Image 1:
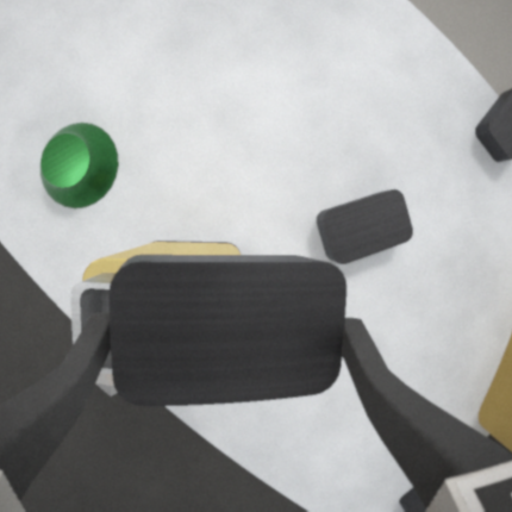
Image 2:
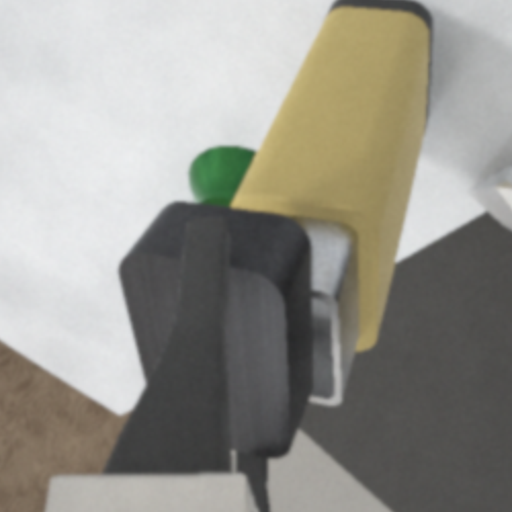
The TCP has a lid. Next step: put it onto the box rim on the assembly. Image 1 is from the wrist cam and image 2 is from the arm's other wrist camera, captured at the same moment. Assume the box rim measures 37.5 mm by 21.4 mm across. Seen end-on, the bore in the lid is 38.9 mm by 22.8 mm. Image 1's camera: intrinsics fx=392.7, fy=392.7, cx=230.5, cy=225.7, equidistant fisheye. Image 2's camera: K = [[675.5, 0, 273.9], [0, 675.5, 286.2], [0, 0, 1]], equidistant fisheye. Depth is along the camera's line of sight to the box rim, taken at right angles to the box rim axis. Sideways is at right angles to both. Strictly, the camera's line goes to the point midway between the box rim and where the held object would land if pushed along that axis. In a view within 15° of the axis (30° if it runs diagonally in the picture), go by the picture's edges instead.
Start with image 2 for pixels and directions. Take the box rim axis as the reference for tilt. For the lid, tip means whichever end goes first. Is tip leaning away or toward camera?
away
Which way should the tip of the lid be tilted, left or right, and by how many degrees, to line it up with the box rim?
Left, 4 degrees
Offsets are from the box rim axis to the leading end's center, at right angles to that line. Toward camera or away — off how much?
13 mm toward the camera.
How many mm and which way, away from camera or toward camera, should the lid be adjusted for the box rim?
13 mm away from the camera.
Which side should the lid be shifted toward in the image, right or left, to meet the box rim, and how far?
Right, 10 mm
